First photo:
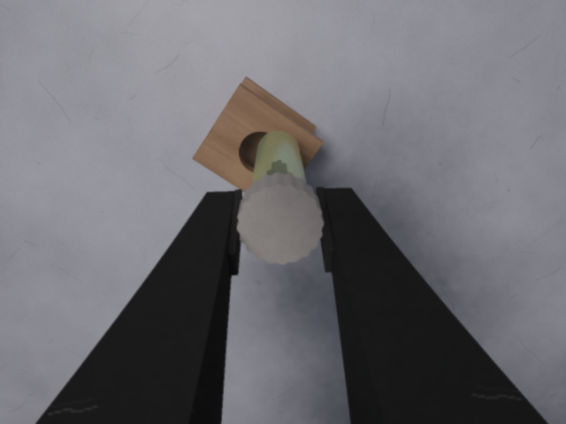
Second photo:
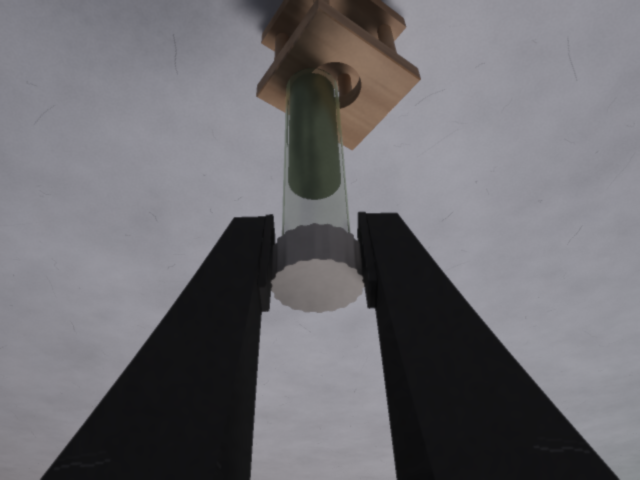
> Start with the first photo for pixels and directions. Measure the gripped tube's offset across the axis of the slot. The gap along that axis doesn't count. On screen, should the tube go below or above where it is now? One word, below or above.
below
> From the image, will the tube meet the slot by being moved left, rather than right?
Yes
